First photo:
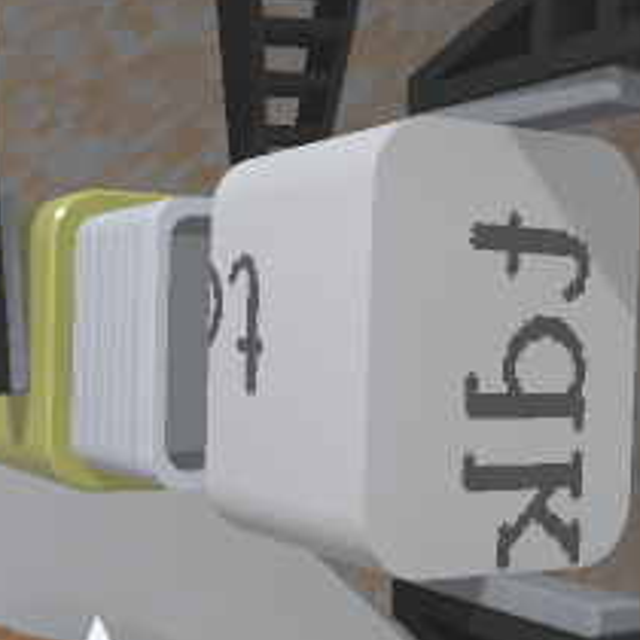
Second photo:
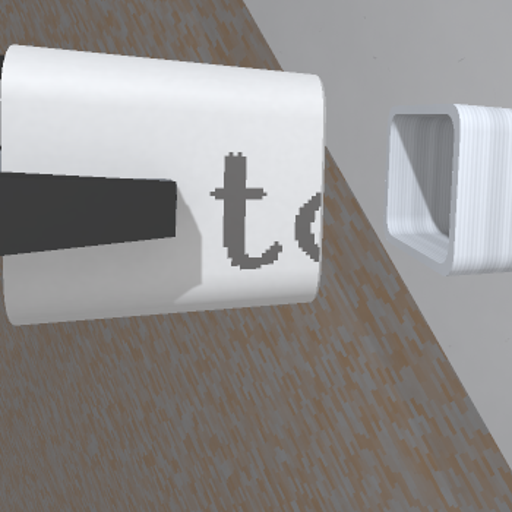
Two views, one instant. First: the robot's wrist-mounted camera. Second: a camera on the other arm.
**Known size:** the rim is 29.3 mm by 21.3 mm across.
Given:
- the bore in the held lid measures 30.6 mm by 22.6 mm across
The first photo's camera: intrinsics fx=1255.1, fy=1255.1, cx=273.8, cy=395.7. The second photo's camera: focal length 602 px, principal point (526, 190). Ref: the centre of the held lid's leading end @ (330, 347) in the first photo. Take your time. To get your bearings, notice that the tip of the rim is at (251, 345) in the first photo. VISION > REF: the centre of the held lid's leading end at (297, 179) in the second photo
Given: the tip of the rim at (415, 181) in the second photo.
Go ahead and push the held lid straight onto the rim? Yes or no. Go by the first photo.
Yes. It's lined up and straight, so slide it straight on.
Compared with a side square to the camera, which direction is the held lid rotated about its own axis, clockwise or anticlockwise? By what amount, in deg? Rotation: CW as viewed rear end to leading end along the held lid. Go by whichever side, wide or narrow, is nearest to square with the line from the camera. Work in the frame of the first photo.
0°
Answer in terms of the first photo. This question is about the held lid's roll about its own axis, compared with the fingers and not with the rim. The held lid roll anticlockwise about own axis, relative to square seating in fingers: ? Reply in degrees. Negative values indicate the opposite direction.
0
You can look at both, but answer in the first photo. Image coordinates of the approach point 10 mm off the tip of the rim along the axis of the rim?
(299, 346)
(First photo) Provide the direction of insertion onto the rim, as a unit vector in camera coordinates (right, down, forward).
[-0.48, -0.05, 0.88]
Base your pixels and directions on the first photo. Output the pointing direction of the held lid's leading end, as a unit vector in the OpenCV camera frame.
[-0.48, -0.05, 0.88]
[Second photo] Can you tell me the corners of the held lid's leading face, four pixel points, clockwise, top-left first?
(282, 85), (328, 72), (320, 312), (277, 251)
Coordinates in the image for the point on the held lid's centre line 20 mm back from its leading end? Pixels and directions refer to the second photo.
(106, 176)
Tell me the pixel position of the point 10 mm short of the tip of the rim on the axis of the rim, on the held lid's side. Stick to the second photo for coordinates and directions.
(342, 180)
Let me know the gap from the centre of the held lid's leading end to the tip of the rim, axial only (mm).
15.6 mm
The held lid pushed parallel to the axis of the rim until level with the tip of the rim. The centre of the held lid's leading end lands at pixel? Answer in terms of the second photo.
(415, 181)
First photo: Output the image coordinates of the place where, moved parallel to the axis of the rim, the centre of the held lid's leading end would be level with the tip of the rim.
(251, 345)
